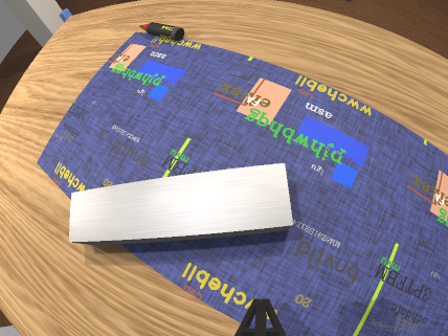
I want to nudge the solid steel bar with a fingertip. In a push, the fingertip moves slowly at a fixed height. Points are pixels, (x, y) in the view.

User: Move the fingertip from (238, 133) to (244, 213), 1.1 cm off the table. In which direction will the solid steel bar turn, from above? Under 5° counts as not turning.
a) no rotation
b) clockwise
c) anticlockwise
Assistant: b
